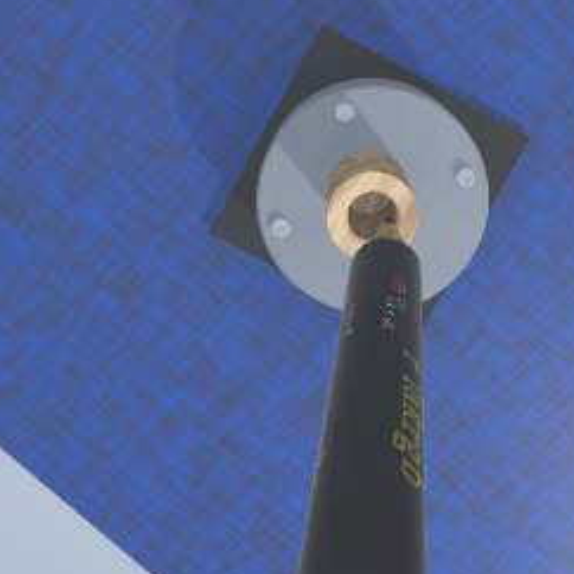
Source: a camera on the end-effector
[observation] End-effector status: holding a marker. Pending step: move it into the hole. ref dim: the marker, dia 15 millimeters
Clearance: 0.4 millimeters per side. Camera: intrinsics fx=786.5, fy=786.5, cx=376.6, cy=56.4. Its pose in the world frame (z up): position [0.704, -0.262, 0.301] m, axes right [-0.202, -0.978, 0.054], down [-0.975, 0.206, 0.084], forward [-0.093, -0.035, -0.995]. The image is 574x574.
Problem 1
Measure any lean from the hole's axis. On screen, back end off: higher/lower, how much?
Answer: Lower, 7°
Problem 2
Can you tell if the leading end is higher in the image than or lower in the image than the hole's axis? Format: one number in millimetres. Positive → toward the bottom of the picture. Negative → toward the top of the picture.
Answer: -15
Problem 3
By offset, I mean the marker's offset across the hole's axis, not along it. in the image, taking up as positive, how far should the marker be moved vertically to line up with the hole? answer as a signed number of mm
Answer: -15 mm
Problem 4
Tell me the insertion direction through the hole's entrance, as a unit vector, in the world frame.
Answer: [0.00, 0.00, -1.00]
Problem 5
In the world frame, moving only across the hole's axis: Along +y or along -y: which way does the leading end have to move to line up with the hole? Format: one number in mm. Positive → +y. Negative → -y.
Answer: 5
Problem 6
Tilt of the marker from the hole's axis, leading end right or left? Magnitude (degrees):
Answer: Right, 6 degrees
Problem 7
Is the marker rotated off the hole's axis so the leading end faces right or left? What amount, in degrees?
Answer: Right, 6 degrees
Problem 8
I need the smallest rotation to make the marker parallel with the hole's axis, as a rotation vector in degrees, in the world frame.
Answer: [7, 5, 0]
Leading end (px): [389, 220]
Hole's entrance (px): [372, 217]
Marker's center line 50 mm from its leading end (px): [381, 330]
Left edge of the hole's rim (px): [347, 217]
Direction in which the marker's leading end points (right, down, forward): [0.05, -0.20, 0.98]
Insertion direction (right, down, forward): [-0.05, -0.08, 0.99]
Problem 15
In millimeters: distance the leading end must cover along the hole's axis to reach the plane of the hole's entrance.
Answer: Unclear from this far: probably 43 to 69 mm. A closer look would help.
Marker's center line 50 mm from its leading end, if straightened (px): [408, 300]
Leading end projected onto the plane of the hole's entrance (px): [377, 170]
